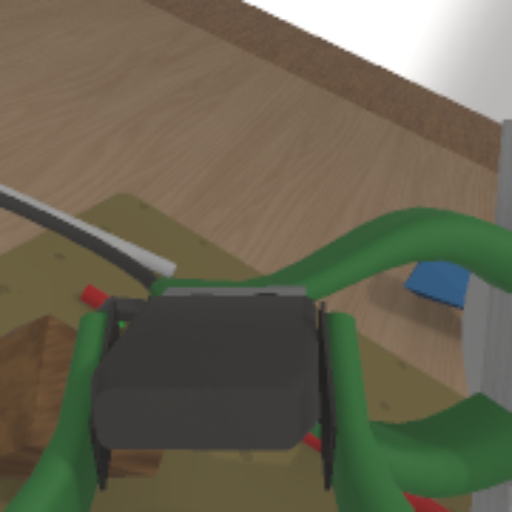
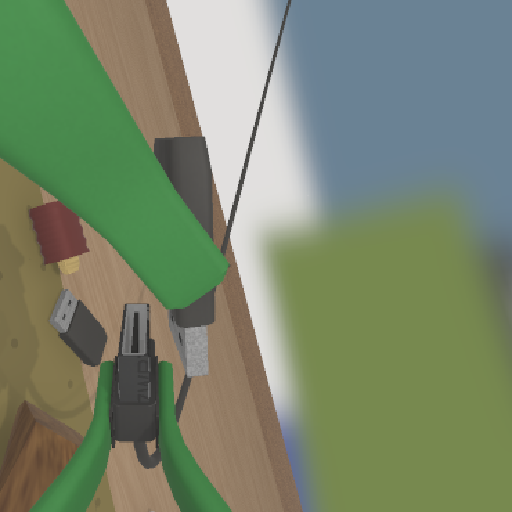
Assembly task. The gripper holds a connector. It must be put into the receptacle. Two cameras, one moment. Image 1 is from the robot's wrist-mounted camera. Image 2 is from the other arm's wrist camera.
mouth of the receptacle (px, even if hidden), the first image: (162, 365)
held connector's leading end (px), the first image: (236, 299)
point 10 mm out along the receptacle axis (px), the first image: (155, 384)
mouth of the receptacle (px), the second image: (135, 326)
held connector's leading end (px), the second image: (186, 348)
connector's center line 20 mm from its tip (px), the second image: (182, 267)
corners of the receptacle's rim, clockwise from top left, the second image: (128, 305), (144, 305), (143, 353), (123, 353)
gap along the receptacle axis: 1.1 mm
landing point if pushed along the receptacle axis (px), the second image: (186, 352)
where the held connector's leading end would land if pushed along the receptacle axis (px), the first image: (236, 298)
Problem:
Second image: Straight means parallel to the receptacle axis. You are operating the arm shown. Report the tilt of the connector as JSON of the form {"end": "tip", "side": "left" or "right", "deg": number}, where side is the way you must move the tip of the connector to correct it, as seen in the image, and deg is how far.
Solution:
{"end": "tip", "side": "left", "deg": 4}
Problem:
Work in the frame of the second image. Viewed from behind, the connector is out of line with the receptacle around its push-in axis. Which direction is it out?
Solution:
Counterclockwise
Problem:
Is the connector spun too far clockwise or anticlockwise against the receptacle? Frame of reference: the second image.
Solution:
anticlockwise
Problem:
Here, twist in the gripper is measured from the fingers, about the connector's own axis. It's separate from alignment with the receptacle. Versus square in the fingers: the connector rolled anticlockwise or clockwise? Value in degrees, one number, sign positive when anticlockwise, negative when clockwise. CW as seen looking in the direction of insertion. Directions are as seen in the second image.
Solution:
2
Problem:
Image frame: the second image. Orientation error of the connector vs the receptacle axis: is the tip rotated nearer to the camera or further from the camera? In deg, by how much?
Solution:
nearer, 4°
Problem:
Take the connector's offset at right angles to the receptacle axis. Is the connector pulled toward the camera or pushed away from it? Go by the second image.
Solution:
pulled
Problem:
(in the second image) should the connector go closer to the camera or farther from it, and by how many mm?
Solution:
farther from the camera, 11.0 mm
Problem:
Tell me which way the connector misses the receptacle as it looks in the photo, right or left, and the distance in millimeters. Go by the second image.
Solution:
Right, 12.5 millimeters
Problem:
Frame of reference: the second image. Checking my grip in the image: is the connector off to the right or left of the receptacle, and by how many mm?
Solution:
Right, 12.5 mm
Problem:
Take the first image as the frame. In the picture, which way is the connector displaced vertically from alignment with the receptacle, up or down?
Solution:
Up
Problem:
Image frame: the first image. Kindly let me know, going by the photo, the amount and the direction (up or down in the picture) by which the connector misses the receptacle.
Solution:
Up, 11.1 mm
